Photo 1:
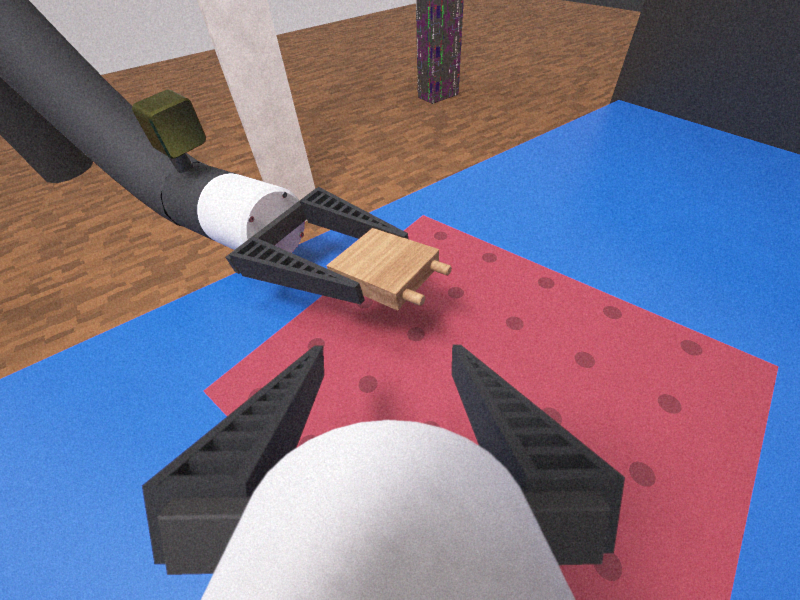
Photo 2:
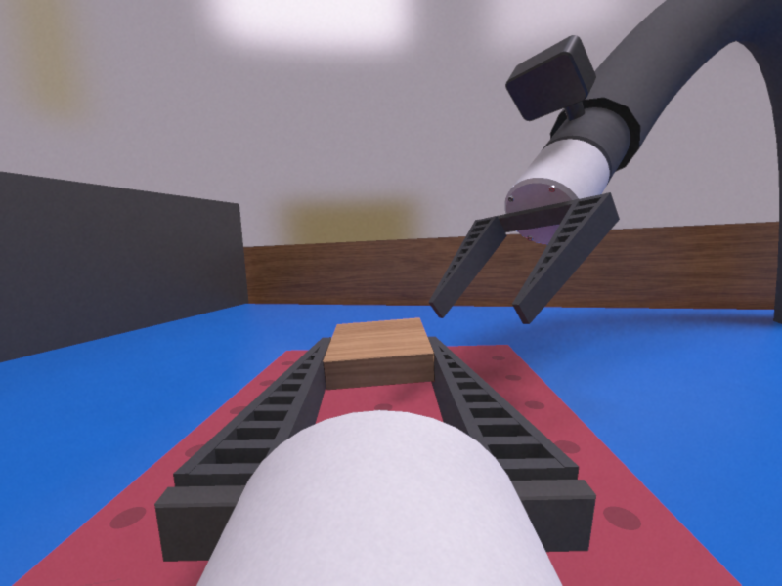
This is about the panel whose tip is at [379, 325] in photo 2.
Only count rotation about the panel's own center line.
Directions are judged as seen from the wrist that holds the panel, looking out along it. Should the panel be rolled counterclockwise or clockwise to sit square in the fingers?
clockwise

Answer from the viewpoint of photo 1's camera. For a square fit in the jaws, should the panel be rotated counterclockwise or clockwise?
counterclockwise

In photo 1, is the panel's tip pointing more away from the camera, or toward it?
toward
